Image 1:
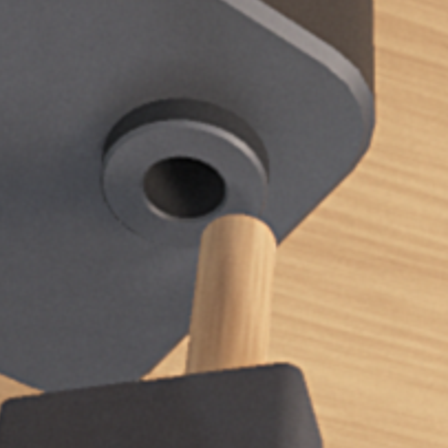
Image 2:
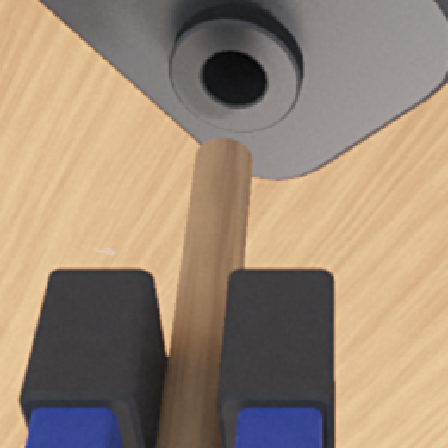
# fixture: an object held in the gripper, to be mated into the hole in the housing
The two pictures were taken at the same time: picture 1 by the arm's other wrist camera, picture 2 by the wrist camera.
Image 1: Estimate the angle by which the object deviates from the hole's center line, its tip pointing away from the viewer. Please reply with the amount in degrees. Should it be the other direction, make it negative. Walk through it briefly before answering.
If it were straight, the object would be seen about 44° from end-on
It's seen about 38° from end-on
Its tail end leans 44 - 38 = 6° toward the viewer, so its tip points away from the viewer
Answer: 6
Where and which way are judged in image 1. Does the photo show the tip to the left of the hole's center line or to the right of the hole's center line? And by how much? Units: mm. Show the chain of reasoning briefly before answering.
Tip at (238, 245), hole at (184, 190)
Gap along the axis ≈ 8.0 mm
Pushed straight in, it lands at (241, 183)
Its miss has a component of 57.1 px to the right
Scale that way ≈ 11.13 px/mm
Offset = 57.1 / 11.13 = 5.1 mm
Answer: Right, 5.1 mm
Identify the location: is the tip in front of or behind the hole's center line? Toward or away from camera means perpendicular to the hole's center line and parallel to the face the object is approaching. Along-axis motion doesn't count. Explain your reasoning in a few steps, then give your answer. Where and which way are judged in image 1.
Image 1: tip at (238, 245), hole at (184, 190)
Image 2: tip at (224, 160), hole at (234, 79)
Let g be the gap along the axis, d the offset away from image 1's camera, and s the offset to the right in image 1
s ≈ 5.1 mm
In image 1 it looks 4.1 mm out along the axis: 0.67 g + 0.74 d - 0.02 s = 4.1
In image 2 it looks 1.4 mm across the axis (right is positive): -1.0 d - 0.02 s = 1.4
Solving: g = 7.9 mm, d = -1.5 mm
Answer: In front
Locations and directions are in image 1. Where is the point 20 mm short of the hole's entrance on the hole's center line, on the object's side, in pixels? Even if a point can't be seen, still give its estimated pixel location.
(169, 354)
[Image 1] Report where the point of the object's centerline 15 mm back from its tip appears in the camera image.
(226, 361)
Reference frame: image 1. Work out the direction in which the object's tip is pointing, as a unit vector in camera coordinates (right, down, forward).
[0.00, -0.74, 0.68]
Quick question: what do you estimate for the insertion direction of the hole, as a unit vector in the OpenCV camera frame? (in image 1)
[-0.02, -0.80, 0.60]
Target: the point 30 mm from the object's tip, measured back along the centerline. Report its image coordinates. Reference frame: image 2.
(202, 358)
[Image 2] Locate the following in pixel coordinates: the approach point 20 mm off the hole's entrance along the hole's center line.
(202, 192)
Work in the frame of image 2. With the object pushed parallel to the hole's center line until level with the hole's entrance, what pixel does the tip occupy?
(235, 118)
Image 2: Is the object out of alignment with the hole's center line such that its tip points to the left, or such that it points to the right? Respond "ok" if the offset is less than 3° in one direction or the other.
Left
